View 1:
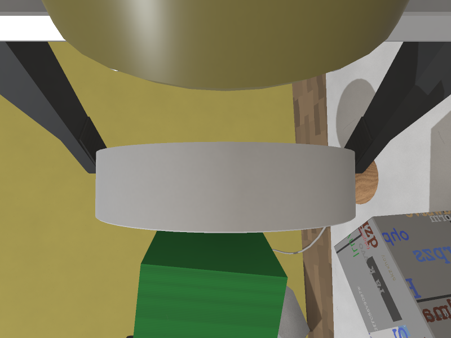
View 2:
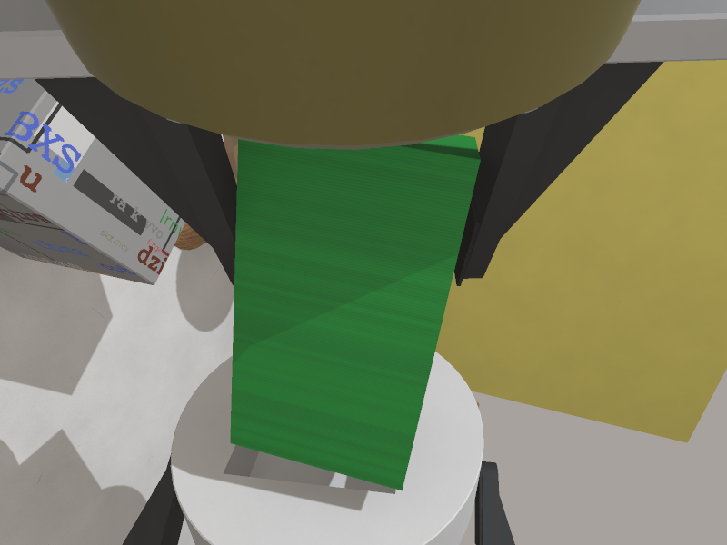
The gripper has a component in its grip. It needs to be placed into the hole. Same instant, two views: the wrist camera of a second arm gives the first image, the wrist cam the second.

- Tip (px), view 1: [213, 241]
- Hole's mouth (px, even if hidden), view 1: [228, 209]
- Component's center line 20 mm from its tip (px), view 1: [206, 293]
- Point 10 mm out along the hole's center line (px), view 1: [228, 236]
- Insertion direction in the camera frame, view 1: [0.00, -1.00, 0.03]
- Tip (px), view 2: [337, 409]
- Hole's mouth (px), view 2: [325, 414]
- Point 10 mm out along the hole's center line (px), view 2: [323, 390]
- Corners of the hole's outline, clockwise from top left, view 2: [275, 357], [405, 368], [395, 494], [222, 473]
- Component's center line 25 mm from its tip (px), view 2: [348, 331]
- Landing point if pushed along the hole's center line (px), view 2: [338, 434]
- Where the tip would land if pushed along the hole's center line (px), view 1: [213, 212]
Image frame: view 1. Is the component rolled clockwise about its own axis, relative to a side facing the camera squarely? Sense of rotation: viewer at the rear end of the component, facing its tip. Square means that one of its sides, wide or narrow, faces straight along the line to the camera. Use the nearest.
Yes
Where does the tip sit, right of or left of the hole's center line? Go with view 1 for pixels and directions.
Left
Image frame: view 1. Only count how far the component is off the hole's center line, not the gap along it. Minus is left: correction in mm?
5.5 mm
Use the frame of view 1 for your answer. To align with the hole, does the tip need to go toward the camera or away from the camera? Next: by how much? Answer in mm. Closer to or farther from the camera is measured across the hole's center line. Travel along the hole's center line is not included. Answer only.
6.7 mm away
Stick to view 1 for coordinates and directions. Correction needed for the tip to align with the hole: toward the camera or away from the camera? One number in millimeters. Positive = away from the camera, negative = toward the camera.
+6.7
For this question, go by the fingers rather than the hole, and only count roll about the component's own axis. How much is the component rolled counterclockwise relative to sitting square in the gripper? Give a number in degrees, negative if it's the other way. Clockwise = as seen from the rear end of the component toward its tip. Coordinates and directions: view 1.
-13
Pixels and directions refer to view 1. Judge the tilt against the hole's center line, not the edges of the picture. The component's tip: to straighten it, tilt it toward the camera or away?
Away, by 9°.
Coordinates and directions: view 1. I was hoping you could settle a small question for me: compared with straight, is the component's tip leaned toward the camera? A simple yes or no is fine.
Yes
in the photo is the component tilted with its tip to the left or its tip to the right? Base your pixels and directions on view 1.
right
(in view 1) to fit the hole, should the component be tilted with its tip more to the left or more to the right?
left
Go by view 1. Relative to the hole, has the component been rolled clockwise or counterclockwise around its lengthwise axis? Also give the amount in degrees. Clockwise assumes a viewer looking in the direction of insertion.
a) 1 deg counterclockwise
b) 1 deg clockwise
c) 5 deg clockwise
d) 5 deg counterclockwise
c
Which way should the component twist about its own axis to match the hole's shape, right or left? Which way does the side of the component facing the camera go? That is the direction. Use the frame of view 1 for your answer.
Left
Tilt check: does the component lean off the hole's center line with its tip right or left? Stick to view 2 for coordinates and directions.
Left
